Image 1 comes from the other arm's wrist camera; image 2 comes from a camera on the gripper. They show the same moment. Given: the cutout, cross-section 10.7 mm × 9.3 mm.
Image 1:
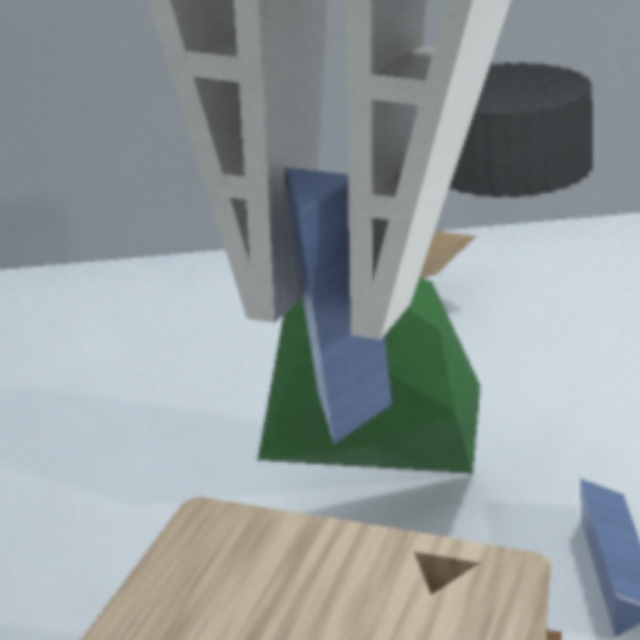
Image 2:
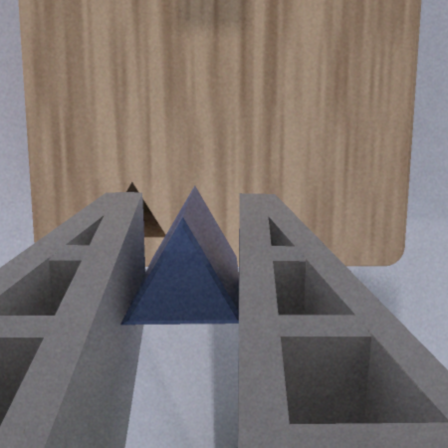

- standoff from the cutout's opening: 31 mm
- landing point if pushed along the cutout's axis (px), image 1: (354, 591)
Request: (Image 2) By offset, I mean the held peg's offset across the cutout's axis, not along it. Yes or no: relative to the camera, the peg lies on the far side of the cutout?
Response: No
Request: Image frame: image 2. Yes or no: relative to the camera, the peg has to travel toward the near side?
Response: No
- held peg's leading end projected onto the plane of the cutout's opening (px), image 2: (202, 170)
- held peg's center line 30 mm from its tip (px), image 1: (322, 232)
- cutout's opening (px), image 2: (133, 218)
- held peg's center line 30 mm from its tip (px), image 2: (186, 274)
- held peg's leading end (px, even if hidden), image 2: (195, 232)
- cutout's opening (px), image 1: (441, 569)
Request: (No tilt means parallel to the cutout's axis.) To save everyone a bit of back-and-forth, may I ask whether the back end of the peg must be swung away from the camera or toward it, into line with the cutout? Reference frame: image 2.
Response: Away
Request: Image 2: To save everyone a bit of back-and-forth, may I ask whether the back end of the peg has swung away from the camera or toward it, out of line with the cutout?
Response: Toward
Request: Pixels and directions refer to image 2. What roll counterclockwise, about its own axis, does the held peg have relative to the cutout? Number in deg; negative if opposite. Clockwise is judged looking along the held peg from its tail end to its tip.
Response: 0
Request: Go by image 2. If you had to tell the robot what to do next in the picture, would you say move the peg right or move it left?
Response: I'd say move it left.
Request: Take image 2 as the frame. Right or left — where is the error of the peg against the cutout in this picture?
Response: Right
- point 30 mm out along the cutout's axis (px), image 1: (444, 400)
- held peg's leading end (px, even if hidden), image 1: (348, 415)
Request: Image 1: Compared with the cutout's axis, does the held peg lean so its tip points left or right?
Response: right
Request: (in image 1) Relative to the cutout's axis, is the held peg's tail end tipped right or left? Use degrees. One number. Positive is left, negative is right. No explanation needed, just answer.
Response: 4
